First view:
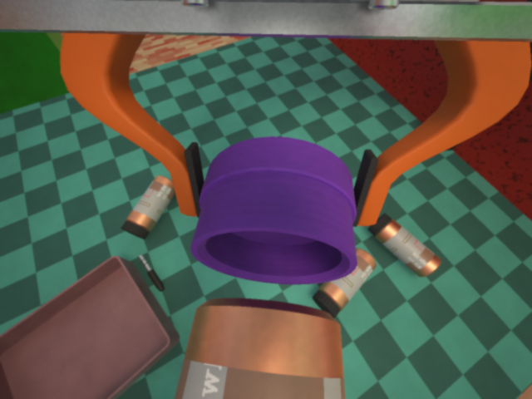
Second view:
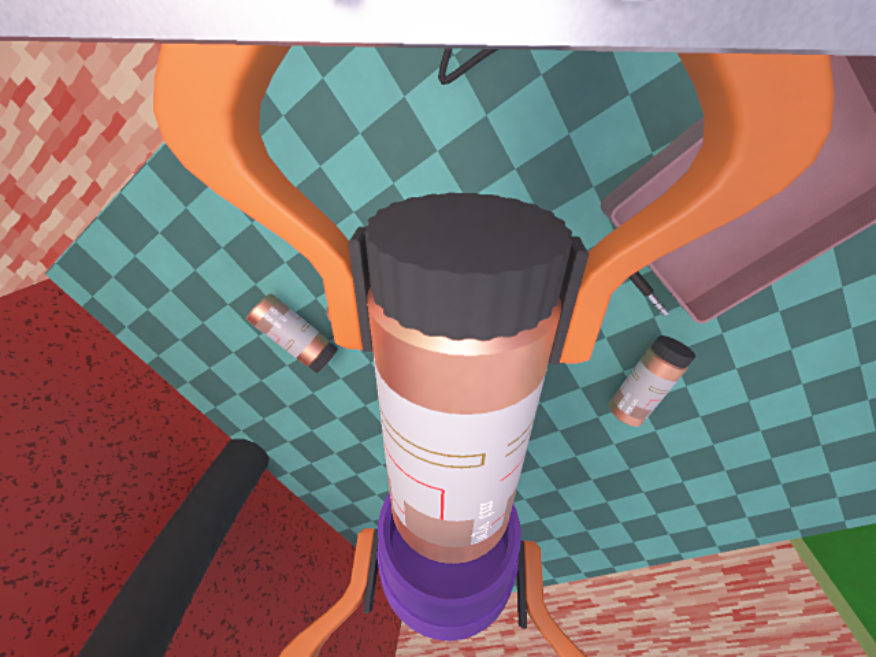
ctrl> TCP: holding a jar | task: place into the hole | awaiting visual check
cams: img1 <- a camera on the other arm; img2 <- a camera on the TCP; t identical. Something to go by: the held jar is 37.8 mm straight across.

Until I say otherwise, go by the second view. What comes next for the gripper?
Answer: It's lined up and straight, so guide it straight in.
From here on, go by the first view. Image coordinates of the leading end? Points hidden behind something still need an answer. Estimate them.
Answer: (267, 311)
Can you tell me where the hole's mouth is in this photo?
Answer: (271, 263)
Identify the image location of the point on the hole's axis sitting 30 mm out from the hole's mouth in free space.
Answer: (260, 389)
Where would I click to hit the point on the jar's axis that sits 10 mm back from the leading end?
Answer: (263, 355)
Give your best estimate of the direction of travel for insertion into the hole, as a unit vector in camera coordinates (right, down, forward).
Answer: [0.10, -0.83, 0.54]
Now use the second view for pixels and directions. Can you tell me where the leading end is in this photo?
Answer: (450, 502)
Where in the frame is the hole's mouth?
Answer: (449, 522)
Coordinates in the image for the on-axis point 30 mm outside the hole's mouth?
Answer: (452, 473)
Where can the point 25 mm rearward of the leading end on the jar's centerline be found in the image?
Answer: (453, 456)
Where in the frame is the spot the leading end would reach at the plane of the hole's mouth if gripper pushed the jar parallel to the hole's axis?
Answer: (449, 522)
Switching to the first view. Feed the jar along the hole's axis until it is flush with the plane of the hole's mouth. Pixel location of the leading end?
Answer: (271, 263)
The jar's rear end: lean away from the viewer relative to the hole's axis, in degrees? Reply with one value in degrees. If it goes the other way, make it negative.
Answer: 0.0
